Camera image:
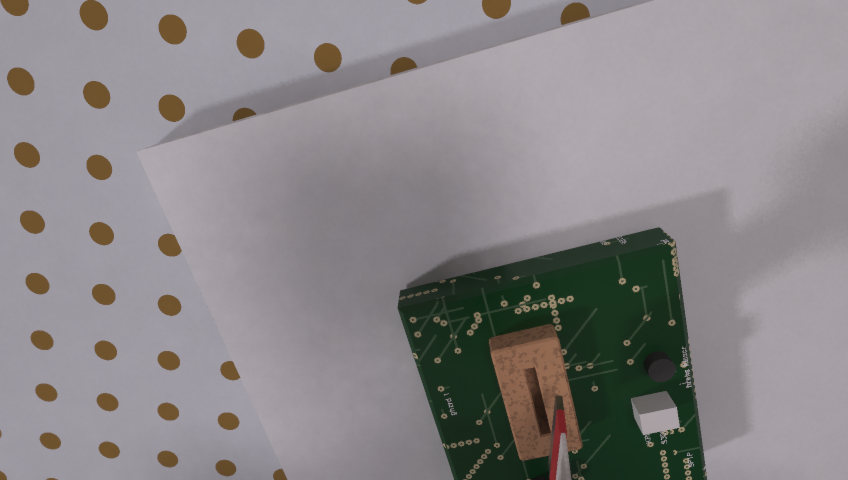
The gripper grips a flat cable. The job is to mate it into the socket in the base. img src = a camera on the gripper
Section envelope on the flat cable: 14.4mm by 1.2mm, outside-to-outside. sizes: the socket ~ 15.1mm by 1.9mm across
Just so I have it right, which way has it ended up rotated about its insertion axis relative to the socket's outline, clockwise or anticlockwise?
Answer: Clockwise
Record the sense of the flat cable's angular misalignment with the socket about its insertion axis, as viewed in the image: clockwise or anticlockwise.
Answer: clockwise
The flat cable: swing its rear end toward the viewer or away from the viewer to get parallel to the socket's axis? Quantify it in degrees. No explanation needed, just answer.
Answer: Away, 3.5 deg
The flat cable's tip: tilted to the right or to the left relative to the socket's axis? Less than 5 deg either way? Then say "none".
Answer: Right
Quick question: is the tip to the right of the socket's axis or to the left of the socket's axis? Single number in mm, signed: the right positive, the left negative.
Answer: +1.5
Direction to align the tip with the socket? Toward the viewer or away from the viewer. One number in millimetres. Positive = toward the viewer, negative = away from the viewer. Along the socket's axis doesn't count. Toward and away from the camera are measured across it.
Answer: +1.9
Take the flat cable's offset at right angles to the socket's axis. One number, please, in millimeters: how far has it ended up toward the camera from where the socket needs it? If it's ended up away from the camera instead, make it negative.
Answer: -1.9 mm
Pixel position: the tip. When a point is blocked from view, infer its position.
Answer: (555, 430)
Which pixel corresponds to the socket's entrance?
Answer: (538, 402)
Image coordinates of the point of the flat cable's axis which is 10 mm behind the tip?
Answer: (559, 470)
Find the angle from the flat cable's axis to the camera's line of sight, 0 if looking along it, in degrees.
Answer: 37.5 deg
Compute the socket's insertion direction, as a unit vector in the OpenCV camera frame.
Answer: [0.03, -0.35, 0.94]
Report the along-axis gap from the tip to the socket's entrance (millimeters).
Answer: 5.9 mm
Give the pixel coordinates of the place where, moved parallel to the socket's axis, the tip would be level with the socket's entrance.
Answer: (548, 408)
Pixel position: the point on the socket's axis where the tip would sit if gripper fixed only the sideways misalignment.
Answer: (544, 423)
